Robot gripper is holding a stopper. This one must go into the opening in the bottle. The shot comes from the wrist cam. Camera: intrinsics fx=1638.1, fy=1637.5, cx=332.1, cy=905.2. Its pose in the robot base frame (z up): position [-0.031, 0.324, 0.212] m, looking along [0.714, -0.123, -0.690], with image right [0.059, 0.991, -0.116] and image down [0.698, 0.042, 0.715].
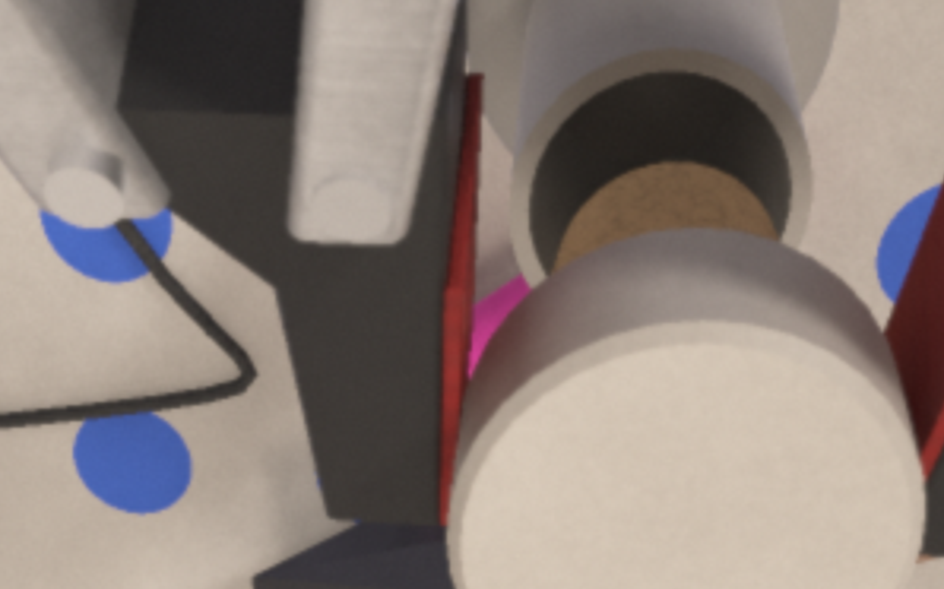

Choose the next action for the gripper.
It's lined up and straight, so guide it straight in.
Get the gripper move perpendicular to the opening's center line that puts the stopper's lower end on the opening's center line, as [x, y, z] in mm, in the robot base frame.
[0.0, -0.3, 0.0]
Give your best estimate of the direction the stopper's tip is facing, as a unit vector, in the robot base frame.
[0.00, 0.00, -1.00]
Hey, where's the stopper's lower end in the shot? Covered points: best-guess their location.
[665, 274]
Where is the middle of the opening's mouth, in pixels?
[658, 207]
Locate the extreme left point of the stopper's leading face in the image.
[555, 288]
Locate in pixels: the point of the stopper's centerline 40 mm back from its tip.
[679, 540]
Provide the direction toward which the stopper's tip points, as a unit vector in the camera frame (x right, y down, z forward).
[0.12, -0.72, 0.69]
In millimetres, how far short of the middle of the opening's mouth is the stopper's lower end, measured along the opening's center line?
13.4 mm
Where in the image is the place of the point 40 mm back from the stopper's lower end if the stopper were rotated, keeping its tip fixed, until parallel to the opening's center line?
[679, 538]
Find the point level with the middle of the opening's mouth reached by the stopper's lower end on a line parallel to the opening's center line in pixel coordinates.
[662, 207]
